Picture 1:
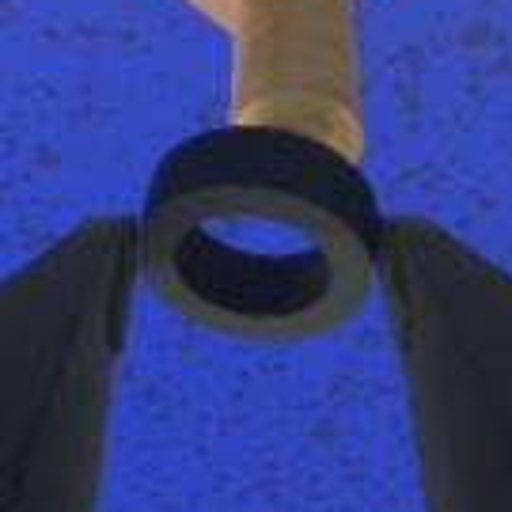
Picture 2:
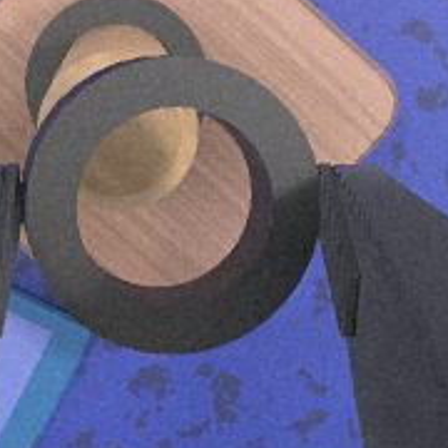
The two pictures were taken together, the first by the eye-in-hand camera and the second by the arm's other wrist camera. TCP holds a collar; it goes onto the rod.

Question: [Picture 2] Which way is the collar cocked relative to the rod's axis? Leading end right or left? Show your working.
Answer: Leading end at (160, 194)
10 mm back along its center line: (180, 209)
If it were straight, that would be at (164, 217)
The difference has a component of 15.5 px right
At about 13.13 px/mm, that's 15.5 / 13.13 = 1.2 mm
Its tail end leans asin(1.2 / 10) = 7° that way, so its leading end points left
=> Left

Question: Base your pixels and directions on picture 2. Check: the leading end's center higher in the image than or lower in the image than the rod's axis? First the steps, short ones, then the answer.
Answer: Leading end at (160, 194), rod at (117, 133)
Gap along the axis ≈ 12.1 mm
Pushed straight on, it lands at (156, 172)
Its miss has a component of 38.5 px down in the image
Scale that way ≈ 10.76 px/mm
Offset = 38.5 / 10.76 = 3.6 mm
=> Lower

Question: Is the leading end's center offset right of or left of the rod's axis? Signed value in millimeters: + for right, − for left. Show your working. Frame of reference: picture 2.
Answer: Leading end at (160, 194), rod at (117, 133)
Gap along the axis ≈ 12.1 mm
Pushed straight on, it lands at (156, 172)
Its miss has a component of 38.2 px right
Scale that way ≈ 10.87 px/mm
Offset = 38.2 / 10.87 = 3.5 mm
=> 3.5
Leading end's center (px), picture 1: (263, 206)
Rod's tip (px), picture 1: (295, 153)
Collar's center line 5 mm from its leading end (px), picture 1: (256, 243)
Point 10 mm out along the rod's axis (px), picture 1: (296, 217)
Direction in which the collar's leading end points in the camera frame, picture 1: [0.14, -0.73, 0.67]
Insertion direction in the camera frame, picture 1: [0.03, -0.70, 0.72]
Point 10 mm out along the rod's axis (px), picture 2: (117, 149)
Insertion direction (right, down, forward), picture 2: [-0.03, -0.13, 0.99]
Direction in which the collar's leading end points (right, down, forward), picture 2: [-0.14, -0.07, 0.99]
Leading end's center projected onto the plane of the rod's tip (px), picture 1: (264, 128)
